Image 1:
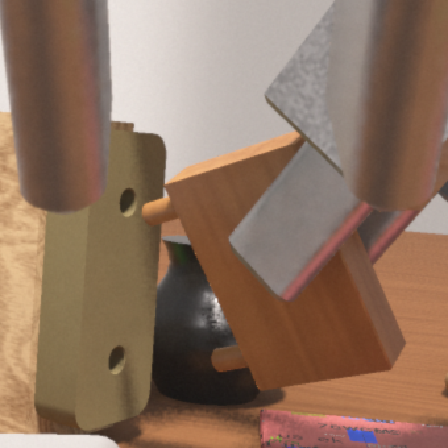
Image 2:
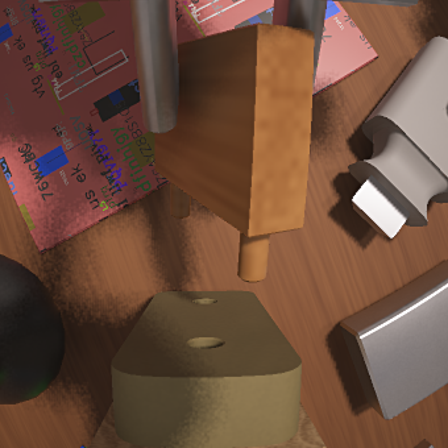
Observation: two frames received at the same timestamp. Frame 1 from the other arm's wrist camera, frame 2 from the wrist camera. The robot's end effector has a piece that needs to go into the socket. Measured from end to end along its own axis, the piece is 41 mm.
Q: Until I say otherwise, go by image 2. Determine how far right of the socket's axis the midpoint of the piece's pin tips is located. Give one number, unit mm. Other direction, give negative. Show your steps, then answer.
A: Leading end at (209, 241), socket at (205, 317)
Gap along the axis ≈ 16.7 mm
Pushed straight in, it lands at (209, 318)
Its miss has a component of 4.6 px right
Scale that way ≈ 4.75 px/mm
Offset = 4.6 / 4.75 = 1.0 mm
Answer: 1.0
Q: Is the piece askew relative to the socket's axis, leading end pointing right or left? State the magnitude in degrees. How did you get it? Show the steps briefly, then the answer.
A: Leading end at (209, 241)
30 mm back along its center line: (214, 97)
If it were straight, that would be at (207, 103)
The difference has a component of 6.2 px right
At about 4.8 px/mm, that's 6.2 / 4.8 = 1.3 mm
Its tail end leans asin(1.3 / 30) = 2° that way, so its leading end points left
Answer: 2° left
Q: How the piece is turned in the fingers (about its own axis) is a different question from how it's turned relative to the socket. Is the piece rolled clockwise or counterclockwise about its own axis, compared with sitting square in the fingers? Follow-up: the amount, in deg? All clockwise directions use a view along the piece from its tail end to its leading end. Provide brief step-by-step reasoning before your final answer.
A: Across its leading end, its midline runs from (198, 243) to (219, 240)
Square in the fingers, that would run from (198, 241) to (220, 241)
So it's rolled about 23° counterclockwise
Answer: 23° counterclockwise
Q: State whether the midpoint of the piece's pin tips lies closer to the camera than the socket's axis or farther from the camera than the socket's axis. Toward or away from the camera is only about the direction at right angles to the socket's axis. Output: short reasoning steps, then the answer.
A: Image 2: leading end at (209, 241), socket at (205, 317)
Image 1: leading end at (182, 288), socket at (122, 281)
Let g be the gap along the axis, d the offset away from image 2's camera, and s the offset to the right in image 2
s ≈ 1.0 mm
In image 2 it looks 16.0 mm out along the axis: 0.97 g + 0.25 d = 16.0
In image 1 it looks -0.5 mm across the axis (down is positive): 0.99 d + 0.15 s = -0.5
Solving: g = 16.7 mm, d = -0.7 mm
Answer: closer
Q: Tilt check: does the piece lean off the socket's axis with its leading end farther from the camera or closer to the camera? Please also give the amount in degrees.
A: 19° farther
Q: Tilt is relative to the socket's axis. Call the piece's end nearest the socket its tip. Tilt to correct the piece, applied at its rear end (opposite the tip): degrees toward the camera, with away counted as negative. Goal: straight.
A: -19°
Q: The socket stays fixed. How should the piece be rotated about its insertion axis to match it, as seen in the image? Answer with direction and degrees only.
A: clockwise 23 degrees
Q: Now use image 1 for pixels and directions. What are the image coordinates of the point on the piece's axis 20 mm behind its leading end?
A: (260, 270)
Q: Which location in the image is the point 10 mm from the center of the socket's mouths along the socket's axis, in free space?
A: (159, 287)
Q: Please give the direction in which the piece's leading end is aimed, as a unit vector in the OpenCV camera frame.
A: [-0.77, 0.25, 0.59]
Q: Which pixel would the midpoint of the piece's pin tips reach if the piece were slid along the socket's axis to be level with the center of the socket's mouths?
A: (120, 278)
